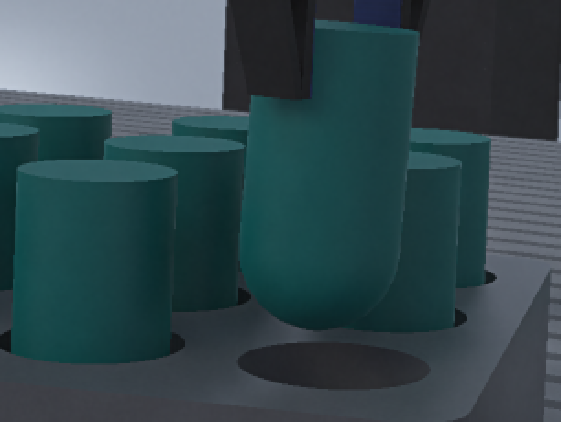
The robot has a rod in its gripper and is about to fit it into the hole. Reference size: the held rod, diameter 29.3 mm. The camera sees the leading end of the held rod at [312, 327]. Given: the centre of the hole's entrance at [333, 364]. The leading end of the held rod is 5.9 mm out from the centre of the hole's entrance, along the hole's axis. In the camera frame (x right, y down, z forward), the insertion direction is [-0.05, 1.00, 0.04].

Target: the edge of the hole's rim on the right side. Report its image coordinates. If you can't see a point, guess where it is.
[430, 368]

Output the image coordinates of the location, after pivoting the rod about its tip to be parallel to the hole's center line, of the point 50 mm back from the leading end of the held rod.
[324, 52]

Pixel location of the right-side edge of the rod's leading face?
[328, 328]

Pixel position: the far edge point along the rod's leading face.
[312, 323]

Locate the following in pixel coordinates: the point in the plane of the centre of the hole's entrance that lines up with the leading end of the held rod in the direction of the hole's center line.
[311, 359]

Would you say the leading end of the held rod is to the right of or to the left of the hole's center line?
left

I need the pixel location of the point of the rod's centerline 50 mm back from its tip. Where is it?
[336, 53]

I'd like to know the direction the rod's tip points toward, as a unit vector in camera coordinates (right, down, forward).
[-0.09, 1.00, 0.04]

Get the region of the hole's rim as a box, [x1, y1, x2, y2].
[237, 342, 430, 389]

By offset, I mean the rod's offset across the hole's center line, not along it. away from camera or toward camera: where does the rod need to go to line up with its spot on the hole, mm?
toward camera, 3.4 mm

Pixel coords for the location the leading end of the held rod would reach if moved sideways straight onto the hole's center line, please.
[335, 332]

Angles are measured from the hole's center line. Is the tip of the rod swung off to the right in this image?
No.
